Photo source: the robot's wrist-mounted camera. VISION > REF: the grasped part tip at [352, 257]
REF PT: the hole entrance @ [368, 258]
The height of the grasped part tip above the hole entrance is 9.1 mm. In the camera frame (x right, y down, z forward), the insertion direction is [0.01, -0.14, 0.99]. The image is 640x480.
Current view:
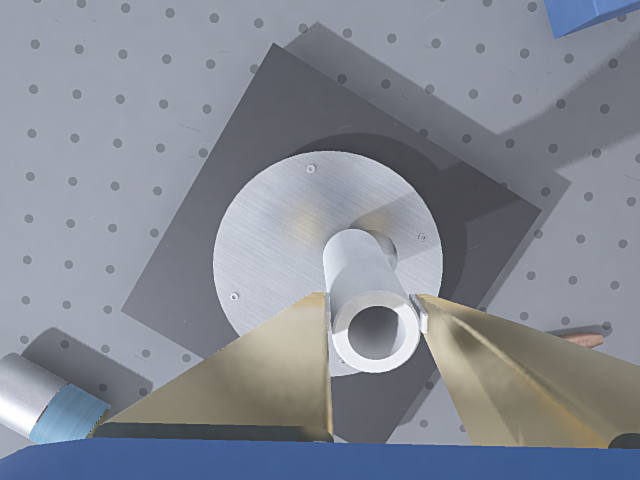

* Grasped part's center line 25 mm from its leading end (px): [357, 274]
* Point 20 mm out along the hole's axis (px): [372, 266]
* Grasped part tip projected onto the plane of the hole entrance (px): [351, 254]
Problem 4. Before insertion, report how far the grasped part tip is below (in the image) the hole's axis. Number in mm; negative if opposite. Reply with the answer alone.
-2.2
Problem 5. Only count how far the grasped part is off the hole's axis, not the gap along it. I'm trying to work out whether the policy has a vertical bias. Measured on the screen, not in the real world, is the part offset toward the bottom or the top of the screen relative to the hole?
Top
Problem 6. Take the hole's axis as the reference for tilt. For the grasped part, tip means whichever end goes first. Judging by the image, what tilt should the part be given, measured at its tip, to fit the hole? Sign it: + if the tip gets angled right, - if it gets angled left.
2°
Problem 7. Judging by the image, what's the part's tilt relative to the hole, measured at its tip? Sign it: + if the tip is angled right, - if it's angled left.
-2°
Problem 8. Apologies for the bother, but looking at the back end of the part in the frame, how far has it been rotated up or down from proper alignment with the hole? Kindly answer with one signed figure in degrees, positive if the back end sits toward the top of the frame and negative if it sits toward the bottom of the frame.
-6°
